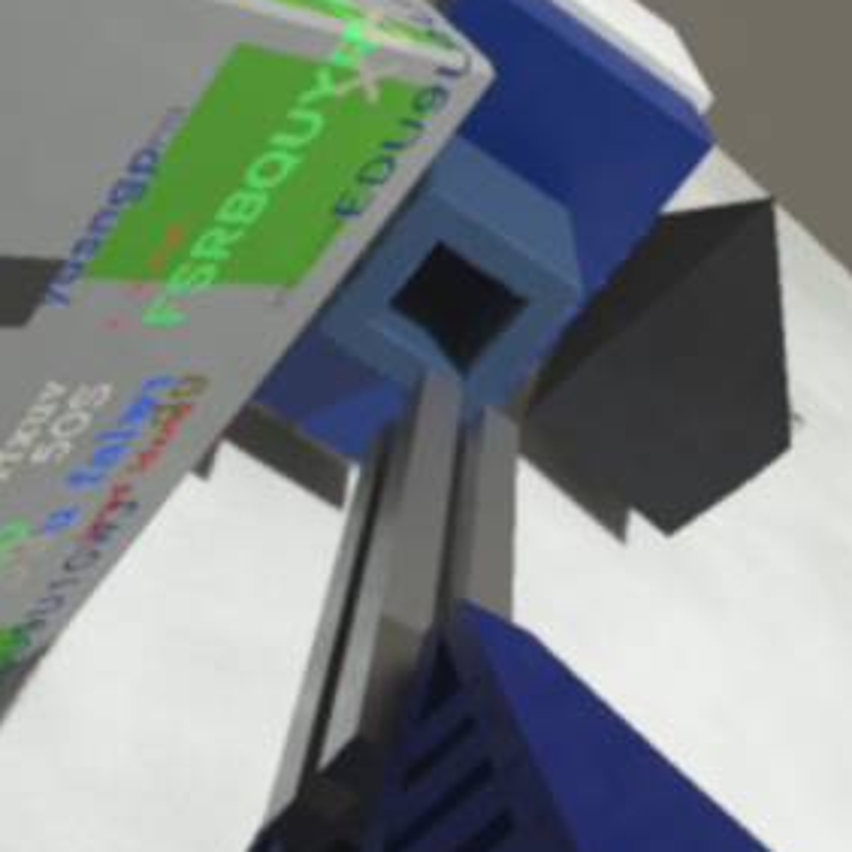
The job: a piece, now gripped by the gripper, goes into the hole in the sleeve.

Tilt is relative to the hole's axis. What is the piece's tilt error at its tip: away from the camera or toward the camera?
The tip is off by 6° away from the camera.
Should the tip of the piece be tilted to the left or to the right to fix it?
The tip should be tilted to the left.
